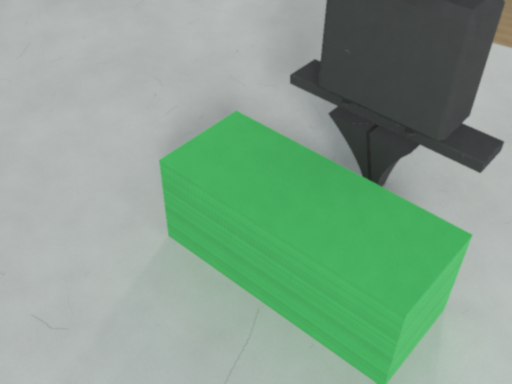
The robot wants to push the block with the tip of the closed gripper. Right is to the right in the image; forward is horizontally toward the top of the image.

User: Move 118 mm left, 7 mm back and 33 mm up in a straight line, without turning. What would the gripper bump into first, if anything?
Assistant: The block
